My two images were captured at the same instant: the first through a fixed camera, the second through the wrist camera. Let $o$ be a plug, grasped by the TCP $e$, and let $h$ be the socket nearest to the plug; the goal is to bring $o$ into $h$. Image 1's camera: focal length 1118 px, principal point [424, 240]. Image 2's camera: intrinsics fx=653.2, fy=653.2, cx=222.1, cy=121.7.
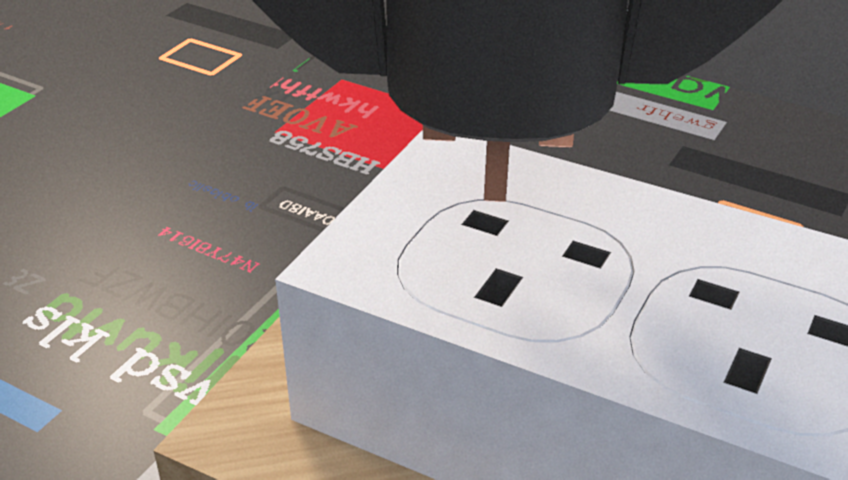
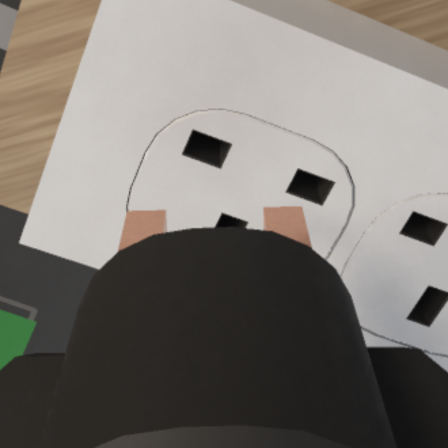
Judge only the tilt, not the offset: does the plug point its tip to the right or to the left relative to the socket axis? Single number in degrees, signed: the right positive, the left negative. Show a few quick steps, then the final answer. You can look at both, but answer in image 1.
Tip at [496, 167]
30 mm back along its center line: [505, 17]
If it were straight, that would be at [502, 18]
The difference has a component of 2.3 px to the right
At about 6.0 px/mm, that's 2.3 / 6.0 = 0.4 mm
Its tail end leans asin(0.4 / 30) = 1° that way, so its tip points to the left
Answer: -1

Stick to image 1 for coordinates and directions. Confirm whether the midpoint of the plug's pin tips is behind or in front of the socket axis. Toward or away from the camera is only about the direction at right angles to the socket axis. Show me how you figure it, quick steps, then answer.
Image 1: tip at [496, 167], socket at [515, 264]
Image 2: tip at [216, 265], socket at [240, 207]
Let g be the gap along the axis, d the offset away from image 1's camera, and s the offset to the right in image 1
s ≈ -4.5 mm
In image 1 it looks 17.7 mm out along the axis: 0.77 g + 0.63 d + 0.01 s = 17.7
In image 2 it looks 9.6 mm out along the axis: 0.53 g - 0.85 d + 0.03 s = 9.6
Solving: g = 21.5 mm, d = 1.9 mm
Answer: Behind

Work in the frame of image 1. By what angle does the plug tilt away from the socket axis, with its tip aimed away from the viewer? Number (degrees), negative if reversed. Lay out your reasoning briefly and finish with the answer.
If it were straight, the plug would be seen about 56° from end-on
It's seen about 57° from end-on
Its tail end leans 57 - 56 = 1° away from the viewer, so its tip points toward the viewer
Answer: -1

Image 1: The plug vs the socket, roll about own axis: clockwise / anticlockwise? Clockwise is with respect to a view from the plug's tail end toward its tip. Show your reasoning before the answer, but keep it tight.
Across its tip, its midline runs from [419, 163] to [573, 170]
Matched to the socket, that would run from [428, 146] to [567, 188]
So it's rolled about 24° anticlockwise
Answer: Anticlockwise
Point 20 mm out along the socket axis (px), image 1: [520, 180]
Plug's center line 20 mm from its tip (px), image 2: [217, 350]
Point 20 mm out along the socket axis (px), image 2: [243, 268]
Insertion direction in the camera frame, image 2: [0.00, -0.41, 0.91]
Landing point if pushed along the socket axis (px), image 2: [217, 199]
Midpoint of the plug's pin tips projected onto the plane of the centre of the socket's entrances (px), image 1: [492, 257]
